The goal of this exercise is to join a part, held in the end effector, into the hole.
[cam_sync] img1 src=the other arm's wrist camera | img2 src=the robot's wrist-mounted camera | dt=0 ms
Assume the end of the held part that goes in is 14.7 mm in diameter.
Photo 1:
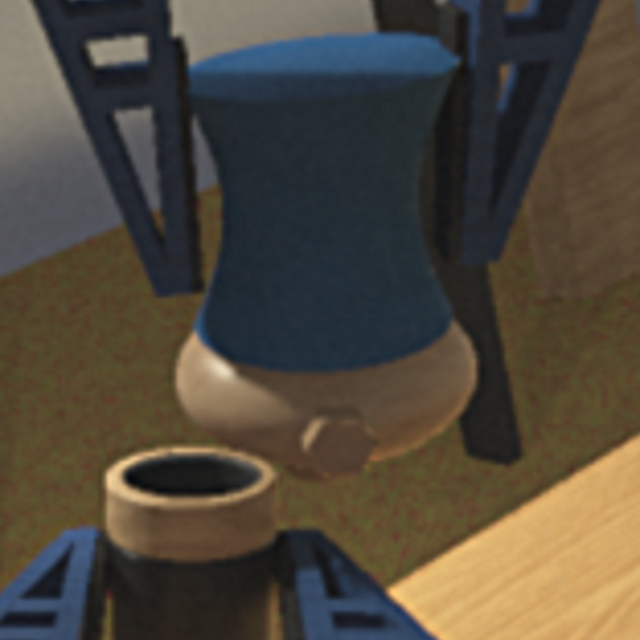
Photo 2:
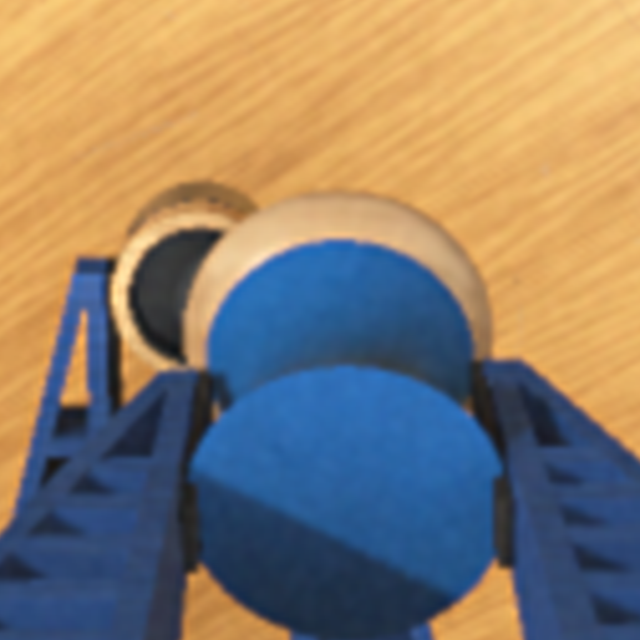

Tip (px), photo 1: [323, 461]
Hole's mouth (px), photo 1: [190, 474]
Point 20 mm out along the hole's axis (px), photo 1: [188, 323]
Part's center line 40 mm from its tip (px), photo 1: [317, 155]
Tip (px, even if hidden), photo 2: [336, 289]
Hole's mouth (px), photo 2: [199, 298]
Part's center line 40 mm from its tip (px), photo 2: [342, 454]
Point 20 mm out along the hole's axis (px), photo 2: [198, 341]
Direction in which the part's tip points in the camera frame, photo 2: [0.09, -0.39, 0.92]
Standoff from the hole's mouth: 1.2 mm
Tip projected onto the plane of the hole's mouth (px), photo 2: [335, 286]
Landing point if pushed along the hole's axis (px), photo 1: [323, 469]
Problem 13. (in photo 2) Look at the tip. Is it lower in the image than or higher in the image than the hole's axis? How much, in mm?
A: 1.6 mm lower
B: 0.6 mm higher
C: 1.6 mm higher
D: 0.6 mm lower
C
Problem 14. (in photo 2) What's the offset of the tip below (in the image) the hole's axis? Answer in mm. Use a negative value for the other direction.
-1.6
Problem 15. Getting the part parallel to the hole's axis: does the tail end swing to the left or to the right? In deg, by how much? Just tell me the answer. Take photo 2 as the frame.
Right, 3°
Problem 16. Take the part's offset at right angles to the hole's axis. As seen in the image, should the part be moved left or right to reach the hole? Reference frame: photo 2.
Left
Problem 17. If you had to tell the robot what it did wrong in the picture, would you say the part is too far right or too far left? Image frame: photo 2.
I'd say it's too far right.
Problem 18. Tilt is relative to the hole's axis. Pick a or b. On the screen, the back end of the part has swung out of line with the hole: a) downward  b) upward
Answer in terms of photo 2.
a
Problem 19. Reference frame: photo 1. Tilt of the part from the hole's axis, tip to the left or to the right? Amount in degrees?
Right, 3°
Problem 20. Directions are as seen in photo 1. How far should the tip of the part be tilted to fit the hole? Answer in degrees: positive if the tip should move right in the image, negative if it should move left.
-3°
